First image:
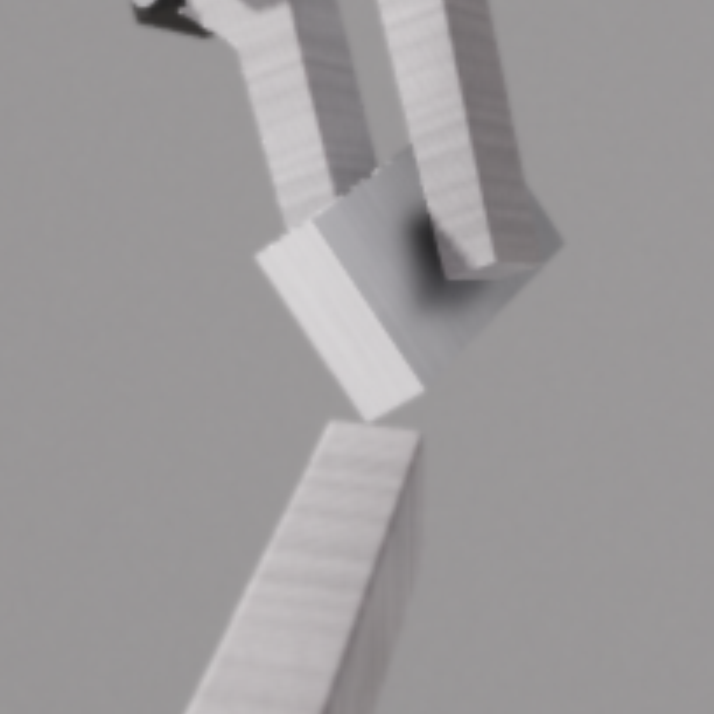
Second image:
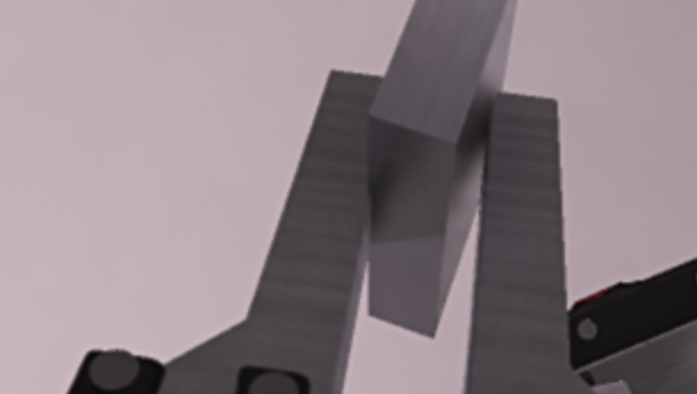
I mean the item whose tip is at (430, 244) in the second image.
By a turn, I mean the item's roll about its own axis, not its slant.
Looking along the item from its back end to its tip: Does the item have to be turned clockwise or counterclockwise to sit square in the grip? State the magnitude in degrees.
counterclockwise, 12°
